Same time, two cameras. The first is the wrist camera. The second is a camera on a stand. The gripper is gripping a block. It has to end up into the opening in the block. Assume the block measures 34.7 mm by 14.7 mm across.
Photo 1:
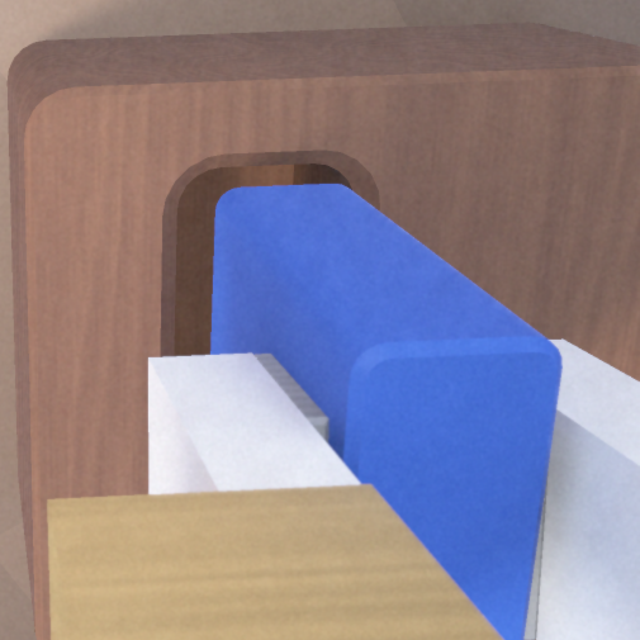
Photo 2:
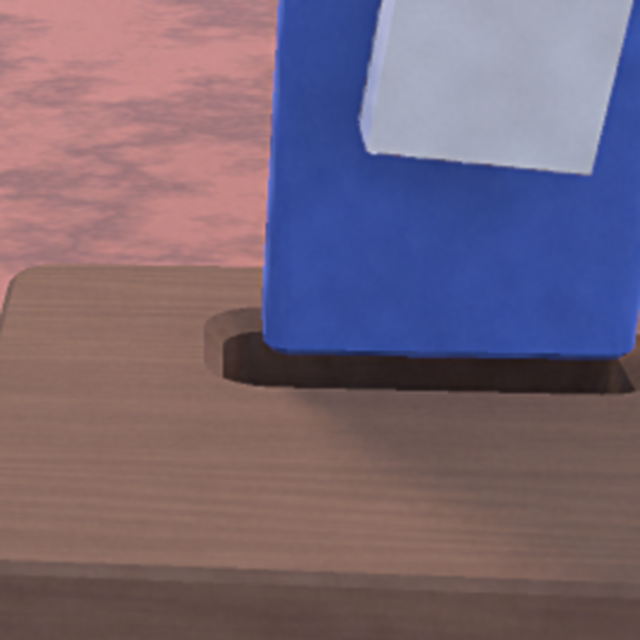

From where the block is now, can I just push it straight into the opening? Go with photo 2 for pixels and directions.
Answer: Yes. It's lined up and straight, so slide it straight in.
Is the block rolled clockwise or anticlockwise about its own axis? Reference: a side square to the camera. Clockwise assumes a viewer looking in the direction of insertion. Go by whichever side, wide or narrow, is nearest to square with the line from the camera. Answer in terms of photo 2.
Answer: anticlockwise
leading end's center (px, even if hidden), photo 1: (276, 336)
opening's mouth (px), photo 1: (265, 341)
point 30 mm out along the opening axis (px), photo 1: (374, 498)
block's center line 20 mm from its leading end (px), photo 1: (345, 431)
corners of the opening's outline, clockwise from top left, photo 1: (182, 174), (364, 166), (340, 492), (174, 500)
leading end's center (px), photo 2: (440, 333)
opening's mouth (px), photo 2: (422, 348)
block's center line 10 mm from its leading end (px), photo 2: (449, 235)
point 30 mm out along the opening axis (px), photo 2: (453, 43)
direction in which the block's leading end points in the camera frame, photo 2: [0.04, 0.89, 0.45]
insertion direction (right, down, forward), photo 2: [0.03, 0.89, 0.45]
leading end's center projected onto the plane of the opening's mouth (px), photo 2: (438, 350)
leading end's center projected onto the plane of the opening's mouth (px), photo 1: (271, 329)
